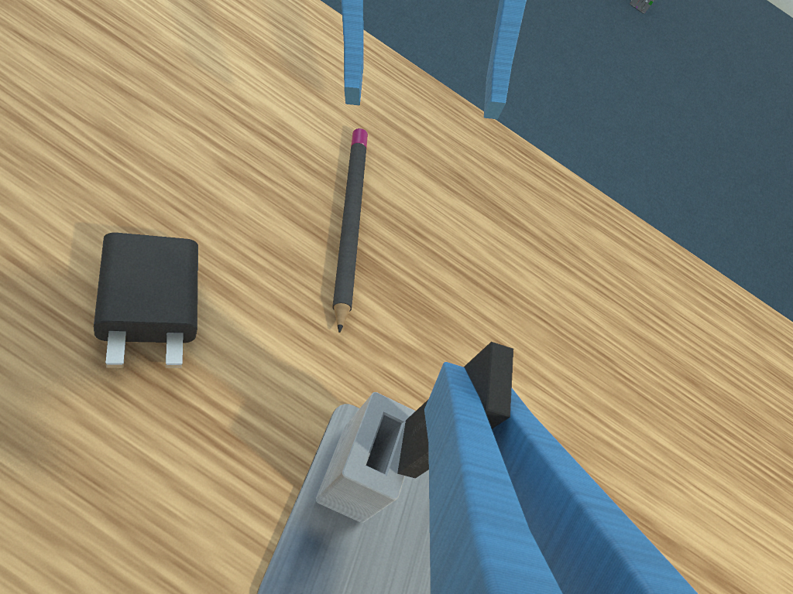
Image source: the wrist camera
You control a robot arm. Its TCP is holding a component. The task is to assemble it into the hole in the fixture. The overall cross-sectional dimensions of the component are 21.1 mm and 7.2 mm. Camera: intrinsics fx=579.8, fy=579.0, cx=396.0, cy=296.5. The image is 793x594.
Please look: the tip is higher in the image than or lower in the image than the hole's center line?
lower

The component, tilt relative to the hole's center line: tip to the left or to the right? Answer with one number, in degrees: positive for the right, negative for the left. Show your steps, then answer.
Tip at (410,448)
50 mm back along its center line: (464,406)
If it were straight, that would be at (470,398)
The difference has a component of 6.0 px to the left
At about 2.91 px/mm, that's 6.0 / 2.91 = 2.1 mm
Its back end leans asin(2.1 / 50) = 2° that way, so its tip points to the right
Final answer: 2

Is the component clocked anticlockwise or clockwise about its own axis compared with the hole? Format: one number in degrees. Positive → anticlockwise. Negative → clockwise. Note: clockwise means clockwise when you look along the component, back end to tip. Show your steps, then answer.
Across its tip, its midline runs from (401,446) to (418,451)
Matched to the hole, that would run from (401,444) to (418,452)
So it's rolled about 10° anticlockwise
Final answer: 10

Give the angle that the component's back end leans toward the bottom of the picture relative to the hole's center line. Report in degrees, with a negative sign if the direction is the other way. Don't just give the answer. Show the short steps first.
Tip at (410,448)
50 mm back along its center line: (464,406)
If it were straight, that would be at (470,398)
The difference has a component of 8.8 px toward the bottom of the picture
At about 2.99 px/mm, that's 8.8 / 2.99 = 2.9 mm
Its back end leans asin(2.9 / 50) = 3° that way, so its tip points toward the top of the picture
Final answer: 3

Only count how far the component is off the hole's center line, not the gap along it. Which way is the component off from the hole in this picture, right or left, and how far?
Right, 9.8 mm

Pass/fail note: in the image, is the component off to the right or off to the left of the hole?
Off to the right

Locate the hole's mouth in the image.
(385,443)

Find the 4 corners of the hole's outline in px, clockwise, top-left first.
(384,414), (402,422), (385,473), (366,464)

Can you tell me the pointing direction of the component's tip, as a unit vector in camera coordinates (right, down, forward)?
[-0.32, 0.48, 0.82]

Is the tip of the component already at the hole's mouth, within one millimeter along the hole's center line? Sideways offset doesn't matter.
yes

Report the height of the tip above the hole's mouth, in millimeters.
0.9

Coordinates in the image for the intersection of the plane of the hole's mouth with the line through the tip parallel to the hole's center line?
(409,449)
